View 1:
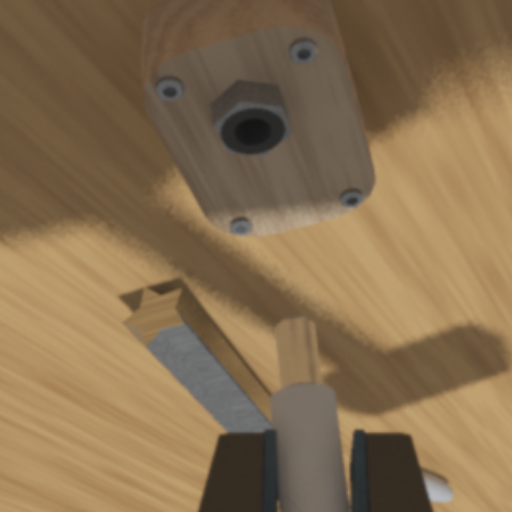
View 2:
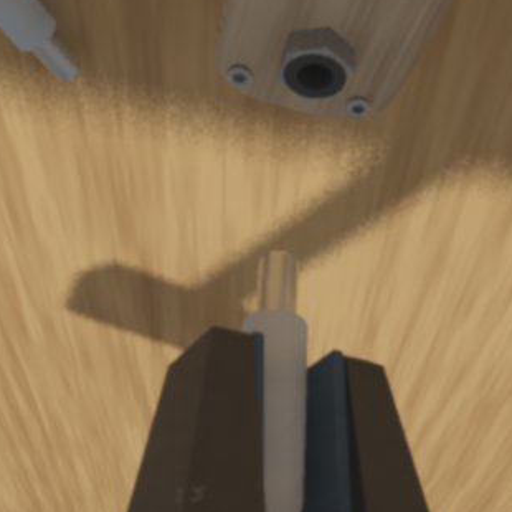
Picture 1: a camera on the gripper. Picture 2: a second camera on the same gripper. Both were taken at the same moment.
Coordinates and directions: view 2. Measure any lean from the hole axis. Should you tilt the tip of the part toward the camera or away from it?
toward

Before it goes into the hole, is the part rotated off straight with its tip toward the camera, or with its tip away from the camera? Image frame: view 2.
It's rotated with its tip away from the camera.

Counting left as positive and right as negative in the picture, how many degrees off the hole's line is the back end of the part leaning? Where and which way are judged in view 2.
-3°

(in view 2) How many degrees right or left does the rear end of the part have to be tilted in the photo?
3° left.
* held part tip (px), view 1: [294, 322]
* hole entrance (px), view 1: [252, 131]
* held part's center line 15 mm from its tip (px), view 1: [305, 425]
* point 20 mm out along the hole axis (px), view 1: [265, 230]
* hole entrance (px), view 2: [314, 76]
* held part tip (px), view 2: [279, 258]
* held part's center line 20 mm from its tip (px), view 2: [271, 388]
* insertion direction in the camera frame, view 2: [0.11, -0.80, 0.59]
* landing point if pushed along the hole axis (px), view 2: [302, 71]
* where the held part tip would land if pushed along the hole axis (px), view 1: [266, 130]
